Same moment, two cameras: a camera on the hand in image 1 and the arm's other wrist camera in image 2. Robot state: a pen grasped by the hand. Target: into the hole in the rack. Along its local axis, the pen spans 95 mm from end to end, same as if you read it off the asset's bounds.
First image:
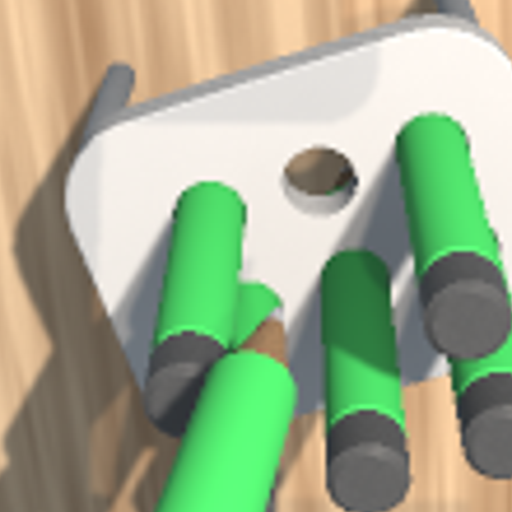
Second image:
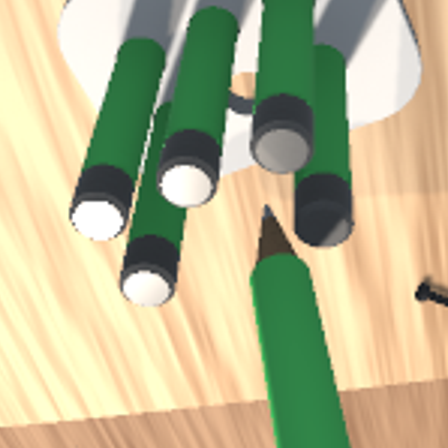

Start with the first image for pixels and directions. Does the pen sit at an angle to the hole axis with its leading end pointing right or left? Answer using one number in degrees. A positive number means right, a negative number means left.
8
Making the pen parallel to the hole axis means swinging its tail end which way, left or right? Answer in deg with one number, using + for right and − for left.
8
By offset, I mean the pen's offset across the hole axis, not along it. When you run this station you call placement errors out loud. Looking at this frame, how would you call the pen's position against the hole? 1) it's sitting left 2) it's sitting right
1
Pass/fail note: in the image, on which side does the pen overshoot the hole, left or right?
Left
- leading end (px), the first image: (278, 309)
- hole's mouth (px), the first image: (319, 182)
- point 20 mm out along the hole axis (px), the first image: (321, 242)
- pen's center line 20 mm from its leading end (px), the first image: (249, 397)
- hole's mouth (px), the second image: (247, 94)
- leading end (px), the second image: (266, 206)
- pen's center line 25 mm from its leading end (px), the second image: (284, 303)
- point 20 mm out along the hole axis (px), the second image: (242, 148)
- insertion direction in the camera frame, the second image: [-0.06, -0.68, 0.73]
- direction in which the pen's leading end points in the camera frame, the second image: [-0.20, -0.67, 0.72]
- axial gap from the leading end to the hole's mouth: 39 mm
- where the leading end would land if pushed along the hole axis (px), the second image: (273, 92)
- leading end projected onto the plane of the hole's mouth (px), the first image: (281, 182)
